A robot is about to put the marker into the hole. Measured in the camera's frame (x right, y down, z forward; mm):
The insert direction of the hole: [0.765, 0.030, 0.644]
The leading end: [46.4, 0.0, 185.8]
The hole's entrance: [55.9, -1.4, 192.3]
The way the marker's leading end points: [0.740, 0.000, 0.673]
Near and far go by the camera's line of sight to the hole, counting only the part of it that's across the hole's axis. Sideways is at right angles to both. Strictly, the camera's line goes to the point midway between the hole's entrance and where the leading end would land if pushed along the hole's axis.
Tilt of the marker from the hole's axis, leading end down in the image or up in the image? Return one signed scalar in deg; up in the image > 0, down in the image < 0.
2
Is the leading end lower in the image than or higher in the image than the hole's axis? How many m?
0.0018 m lower
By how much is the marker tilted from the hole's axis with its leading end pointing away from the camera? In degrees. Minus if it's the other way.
2
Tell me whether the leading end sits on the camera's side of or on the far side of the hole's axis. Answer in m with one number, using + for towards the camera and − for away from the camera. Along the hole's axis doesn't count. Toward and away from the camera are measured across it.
-0.0010
